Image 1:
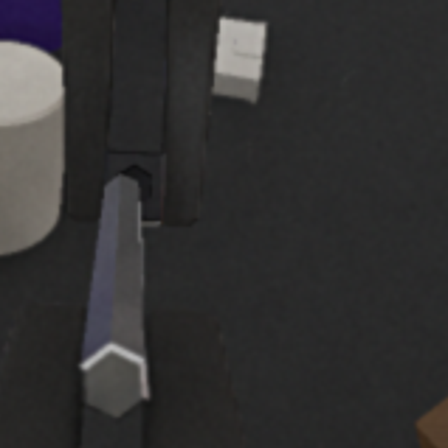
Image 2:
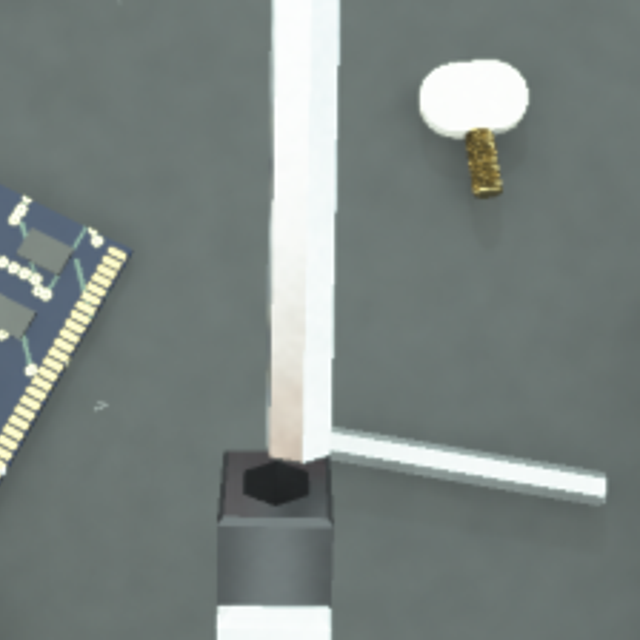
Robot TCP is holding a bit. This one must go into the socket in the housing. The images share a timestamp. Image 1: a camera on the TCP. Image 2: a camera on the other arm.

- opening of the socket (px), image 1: [134, 185]
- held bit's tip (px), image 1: [122, 193]
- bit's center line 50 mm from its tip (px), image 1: [117, 311]
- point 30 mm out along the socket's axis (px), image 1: [136, 169]
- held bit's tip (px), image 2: [297, 452]
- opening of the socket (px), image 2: [276, 482]
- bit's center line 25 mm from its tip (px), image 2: [303, 75]
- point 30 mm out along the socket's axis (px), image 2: [284, 39]
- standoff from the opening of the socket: 2 mm
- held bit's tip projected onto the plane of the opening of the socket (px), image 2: [296, 473]
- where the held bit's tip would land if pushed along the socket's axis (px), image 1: [122, 194]
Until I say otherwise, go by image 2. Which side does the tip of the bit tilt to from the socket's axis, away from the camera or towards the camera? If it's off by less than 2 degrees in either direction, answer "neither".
towards
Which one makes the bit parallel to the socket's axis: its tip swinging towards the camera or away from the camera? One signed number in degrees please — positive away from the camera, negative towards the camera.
12
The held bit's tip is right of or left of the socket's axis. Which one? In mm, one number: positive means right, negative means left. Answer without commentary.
1
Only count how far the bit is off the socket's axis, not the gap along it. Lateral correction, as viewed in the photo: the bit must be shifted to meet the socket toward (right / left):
Left
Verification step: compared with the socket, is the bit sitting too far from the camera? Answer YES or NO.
YES
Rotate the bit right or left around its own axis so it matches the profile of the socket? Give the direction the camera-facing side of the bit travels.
left
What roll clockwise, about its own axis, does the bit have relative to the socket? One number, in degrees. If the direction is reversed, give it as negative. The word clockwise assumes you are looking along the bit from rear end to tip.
-8
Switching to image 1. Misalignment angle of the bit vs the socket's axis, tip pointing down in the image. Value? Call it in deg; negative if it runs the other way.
-12
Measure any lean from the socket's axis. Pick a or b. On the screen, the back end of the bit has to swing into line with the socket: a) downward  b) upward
b
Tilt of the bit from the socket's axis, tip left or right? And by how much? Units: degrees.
0 degrees
